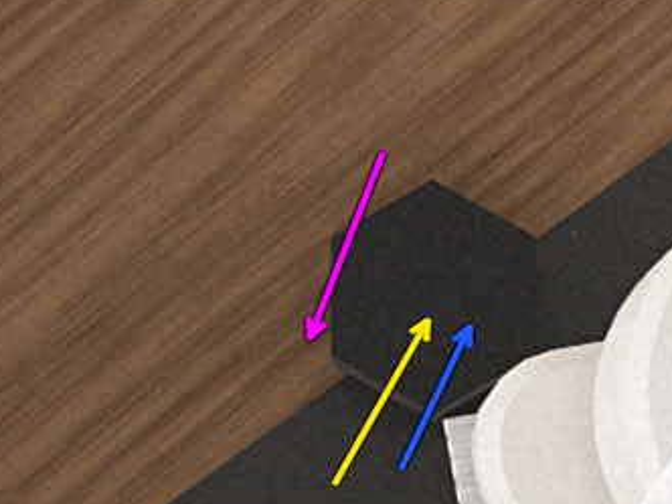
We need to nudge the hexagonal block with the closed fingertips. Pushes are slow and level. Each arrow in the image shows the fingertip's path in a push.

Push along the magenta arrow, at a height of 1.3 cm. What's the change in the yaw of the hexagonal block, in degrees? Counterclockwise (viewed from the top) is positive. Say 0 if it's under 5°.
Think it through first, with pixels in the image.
The push goes from (382, 154) to (310, 336).
In the image, it goes mostly down.
The center of mass is at (432, 303).
The push's line passes left of the center of mass.
Pushing down, left of the center of mass, turns it counterclockwise.
Answer: 51
